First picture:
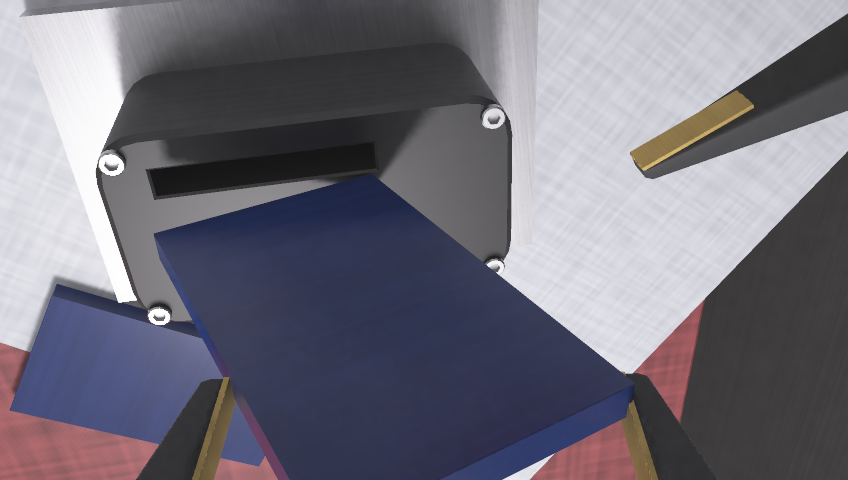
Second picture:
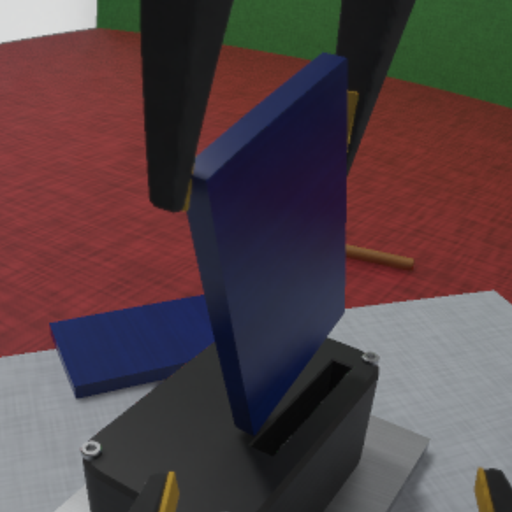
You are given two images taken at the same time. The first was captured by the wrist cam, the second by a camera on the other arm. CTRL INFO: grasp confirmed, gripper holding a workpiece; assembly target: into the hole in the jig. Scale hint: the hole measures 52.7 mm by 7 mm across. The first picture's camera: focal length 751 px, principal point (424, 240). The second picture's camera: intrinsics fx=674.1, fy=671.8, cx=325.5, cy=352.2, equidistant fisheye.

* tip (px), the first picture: (271, 213)
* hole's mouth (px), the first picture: (265, 170)
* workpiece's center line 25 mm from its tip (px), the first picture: (313, 262)
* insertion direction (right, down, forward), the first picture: [-0.17, -0.53, 0.83]
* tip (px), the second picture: (293, 366)
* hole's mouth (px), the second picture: (306, 402)
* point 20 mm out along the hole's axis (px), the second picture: (313, 348)
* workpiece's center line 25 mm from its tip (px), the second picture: (288, 312)
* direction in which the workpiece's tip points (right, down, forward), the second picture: [0.01, 0.60, 0.80]
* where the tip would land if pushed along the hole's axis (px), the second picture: (289, 396)
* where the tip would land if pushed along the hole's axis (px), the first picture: (271, 190)
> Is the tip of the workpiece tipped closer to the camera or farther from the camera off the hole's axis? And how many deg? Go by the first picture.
6 degrees farther
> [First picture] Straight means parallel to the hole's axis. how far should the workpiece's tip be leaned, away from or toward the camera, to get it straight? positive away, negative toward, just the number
-6°
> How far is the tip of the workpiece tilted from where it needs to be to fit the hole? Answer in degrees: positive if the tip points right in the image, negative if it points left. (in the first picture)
-20°
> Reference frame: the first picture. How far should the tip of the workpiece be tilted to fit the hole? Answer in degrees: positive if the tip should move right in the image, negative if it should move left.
+20°
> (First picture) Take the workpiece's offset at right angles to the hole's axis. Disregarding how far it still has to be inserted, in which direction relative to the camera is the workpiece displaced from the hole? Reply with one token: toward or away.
away
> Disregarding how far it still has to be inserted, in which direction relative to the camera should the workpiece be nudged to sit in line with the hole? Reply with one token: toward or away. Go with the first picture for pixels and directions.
toward
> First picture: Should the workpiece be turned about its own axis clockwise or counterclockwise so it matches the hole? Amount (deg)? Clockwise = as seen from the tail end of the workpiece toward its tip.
2 degrees counterclockwise
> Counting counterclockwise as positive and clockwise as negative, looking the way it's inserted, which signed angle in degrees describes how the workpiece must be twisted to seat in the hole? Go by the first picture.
2°
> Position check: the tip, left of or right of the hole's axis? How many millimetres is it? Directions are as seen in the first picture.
1.3 mm right
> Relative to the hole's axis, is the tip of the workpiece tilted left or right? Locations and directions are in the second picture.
right
